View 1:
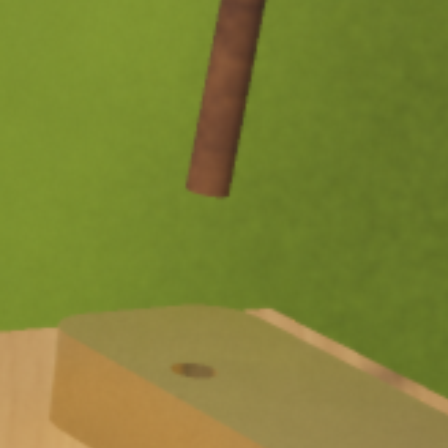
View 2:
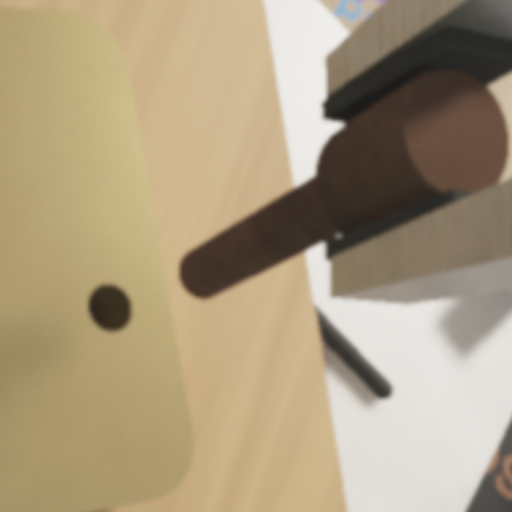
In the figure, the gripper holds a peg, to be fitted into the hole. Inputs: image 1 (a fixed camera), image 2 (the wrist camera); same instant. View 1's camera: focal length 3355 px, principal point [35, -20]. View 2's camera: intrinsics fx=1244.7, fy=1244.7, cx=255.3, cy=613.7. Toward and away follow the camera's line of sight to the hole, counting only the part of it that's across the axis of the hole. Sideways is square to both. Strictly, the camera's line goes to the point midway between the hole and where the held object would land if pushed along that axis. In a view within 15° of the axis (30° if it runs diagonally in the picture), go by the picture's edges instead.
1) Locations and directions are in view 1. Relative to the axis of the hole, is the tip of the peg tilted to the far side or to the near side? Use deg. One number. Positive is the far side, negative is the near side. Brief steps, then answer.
If it were straight, the peg would be seen about 76° from end-on
It's seen about 78° from end-on
Its rear end leans 78 - 76 = 2° to the far side, so its tip points to the near side
Answer: -2
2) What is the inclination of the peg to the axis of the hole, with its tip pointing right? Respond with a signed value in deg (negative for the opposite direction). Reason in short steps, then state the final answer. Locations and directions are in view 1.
Tip at [207, 191]
30 mm back along its center line: [235, 40]
If it were straight, that would be at [224, 40]
The difference has a component of 11.4 px right
At about 5.23 px/mm, that's 11.4 / 5.23 = 2.2 mm
Its rear end leans asin(2.2 / 30) = 4° that way, so its tip points left
Answer: -4
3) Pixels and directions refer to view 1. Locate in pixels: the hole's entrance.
[194, 370]
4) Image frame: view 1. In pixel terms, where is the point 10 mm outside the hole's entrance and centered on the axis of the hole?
[199, 321]
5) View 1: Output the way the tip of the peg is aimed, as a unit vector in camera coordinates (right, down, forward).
[-0.17, 0.97, 0.16]
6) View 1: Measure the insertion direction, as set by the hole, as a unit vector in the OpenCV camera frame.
[-0.10, 0.98, 0.19]
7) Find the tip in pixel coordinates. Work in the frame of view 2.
[201, 273]
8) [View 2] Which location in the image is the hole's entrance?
[110, 307]
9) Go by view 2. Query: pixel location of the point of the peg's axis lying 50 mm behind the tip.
[348, 193]
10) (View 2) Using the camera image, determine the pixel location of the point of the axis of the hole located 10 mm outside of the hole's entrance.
[131, 298]
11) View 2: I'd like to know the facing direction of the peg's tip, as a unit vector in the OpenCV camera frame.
[-0.43, -0.04, 0.90]
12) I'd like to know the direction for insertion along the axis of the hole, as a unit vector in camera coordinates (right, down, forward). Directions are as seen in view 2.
[-0.50, -0.03, 0.87]
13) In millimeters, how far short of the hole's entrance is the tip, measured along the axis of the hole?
36.1 mm
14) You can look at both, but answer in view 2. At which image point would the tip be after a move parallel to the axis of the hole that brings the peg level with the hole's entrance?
[115, 311]
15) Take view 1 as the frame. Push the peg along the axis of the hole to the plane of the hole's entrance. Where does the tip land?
[187, 369]
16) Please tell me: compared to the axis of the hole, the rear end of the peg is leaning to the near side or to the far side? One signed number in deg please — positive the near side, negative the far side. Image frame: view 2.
4
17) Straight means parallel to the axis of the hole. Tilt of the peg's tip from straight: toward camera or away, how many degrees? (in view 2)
Away, 4°
